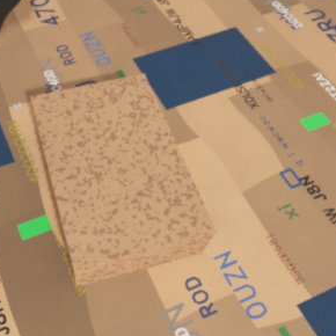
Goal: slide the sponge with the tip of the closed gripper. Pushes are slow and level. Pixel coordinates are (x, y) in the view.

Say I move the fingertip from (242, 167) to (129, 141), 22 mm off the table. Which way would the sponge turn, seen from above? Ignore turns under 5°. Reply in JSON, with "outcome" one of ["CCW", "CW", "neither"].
{"outcome": "CCW"}

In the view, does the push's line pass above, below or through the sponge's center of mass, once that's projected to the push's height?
Above it

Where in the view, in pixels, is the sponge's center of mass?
(112, 172)

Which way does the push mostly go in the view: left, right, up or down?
left
